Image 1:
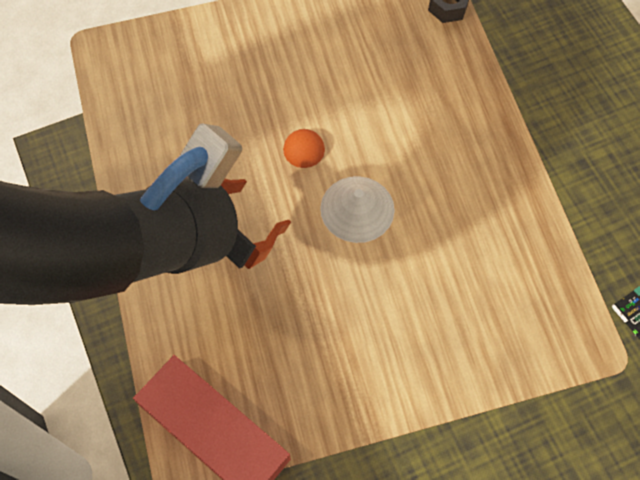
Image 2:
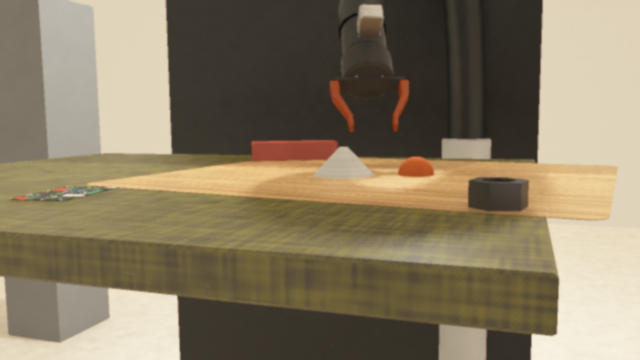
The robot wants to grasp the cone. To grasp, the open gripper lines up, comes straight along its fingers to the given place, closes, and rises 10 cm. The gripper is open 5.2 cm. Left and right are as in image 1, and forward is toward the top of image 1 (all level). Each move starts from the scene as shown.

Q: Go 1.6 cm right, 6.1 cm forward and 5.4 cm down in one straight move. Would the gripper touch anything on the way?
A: Yes

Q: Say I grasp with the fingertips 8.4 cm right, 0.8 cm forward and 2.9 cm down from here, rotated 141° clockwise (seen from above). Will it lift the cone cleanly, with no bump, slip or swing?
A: No

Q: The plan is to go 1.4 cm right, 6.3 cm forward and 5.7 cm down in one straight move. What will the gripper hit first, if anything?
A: The table

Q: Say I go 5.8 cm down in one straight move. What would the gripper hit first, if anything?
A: The table
